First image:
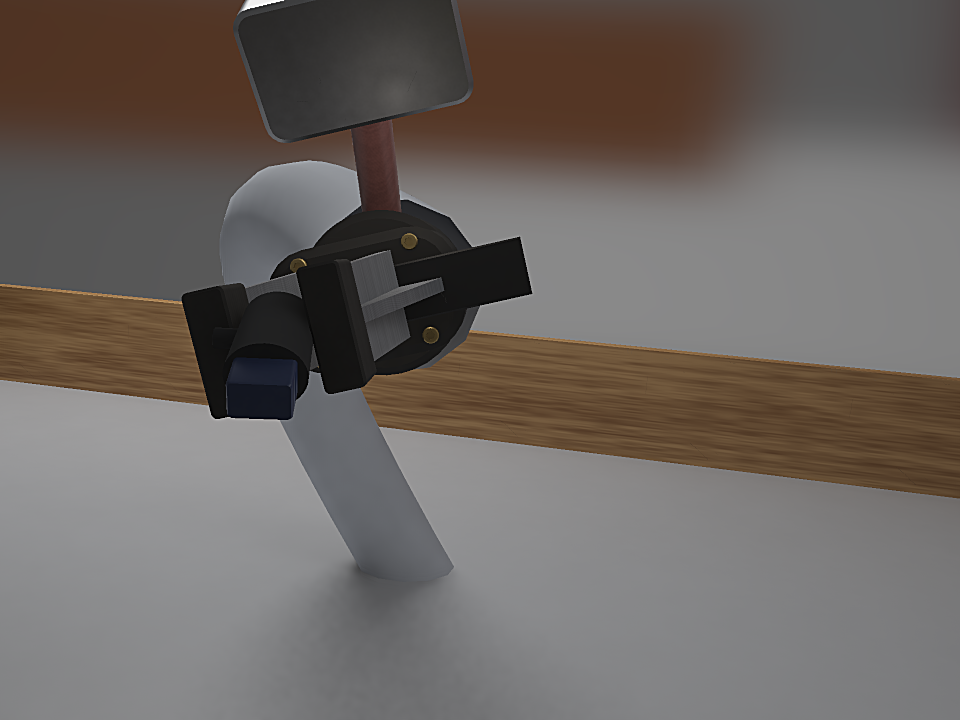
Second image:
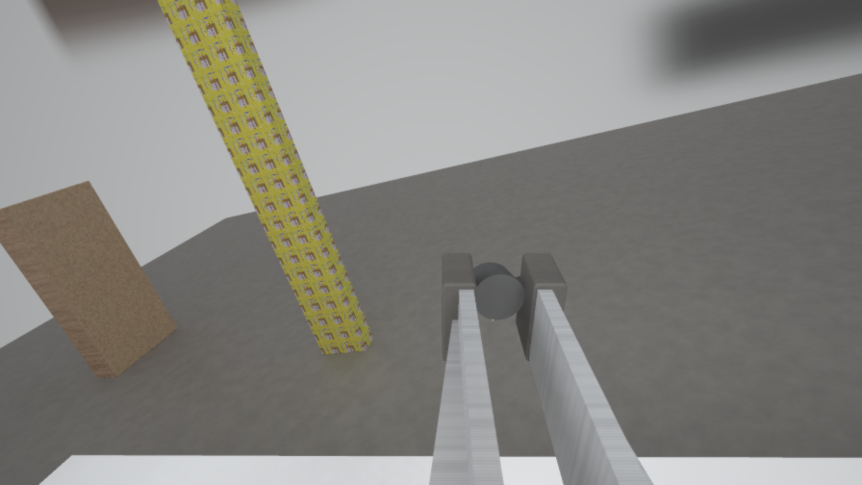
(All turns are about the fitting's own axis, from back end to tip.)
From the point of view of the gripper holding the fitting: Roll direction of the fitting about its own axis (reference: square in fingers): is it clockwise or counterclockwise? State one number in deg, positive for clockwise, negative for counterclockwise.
-17
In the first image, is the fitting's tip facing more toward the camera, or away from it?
toward
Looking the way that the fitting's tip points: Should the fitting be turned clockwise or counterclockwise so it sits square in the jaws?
clockwise
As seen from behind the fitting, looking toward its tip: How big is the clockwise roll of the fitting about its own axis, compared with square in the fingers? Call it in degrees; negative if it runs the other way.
-17
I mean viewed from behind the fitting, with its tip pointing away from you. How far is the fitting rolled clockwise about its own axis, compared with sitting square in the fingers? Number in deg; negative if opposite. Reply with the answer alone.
-17
